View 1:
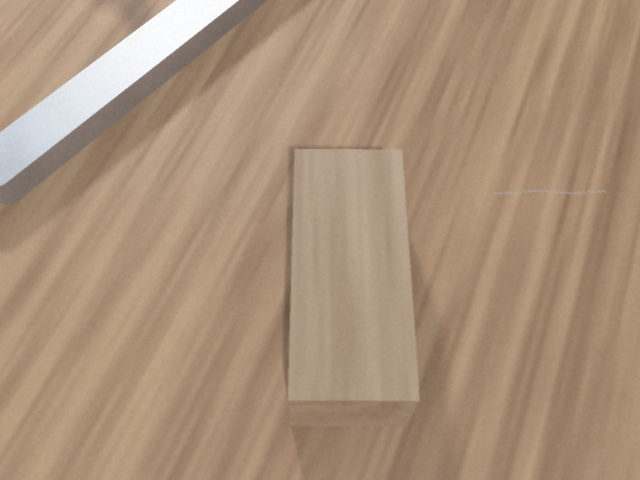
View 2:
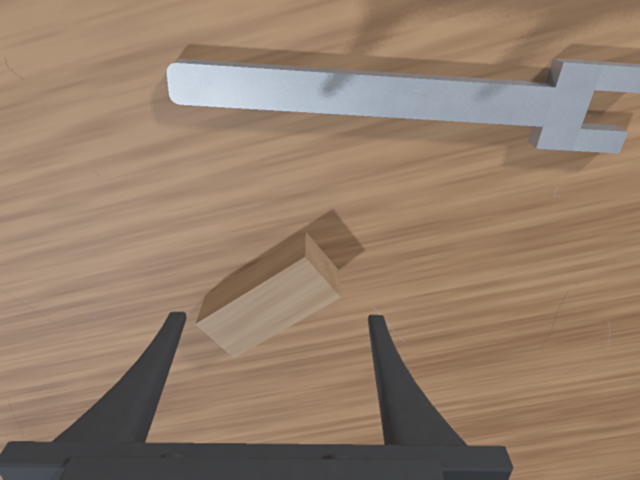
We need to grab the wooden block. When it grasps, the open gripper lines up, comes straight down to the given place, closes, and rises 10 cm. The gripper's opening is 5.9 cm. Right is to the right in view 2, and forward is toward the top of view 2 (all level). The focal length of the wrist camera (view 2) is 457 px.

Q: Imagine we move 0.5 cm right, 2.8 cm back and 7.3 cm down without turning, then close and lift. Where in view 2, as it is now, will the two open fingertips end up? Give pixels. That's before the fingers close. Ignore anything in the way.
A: (240, 263) and (359, 265)

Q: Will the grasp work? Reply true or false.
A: false
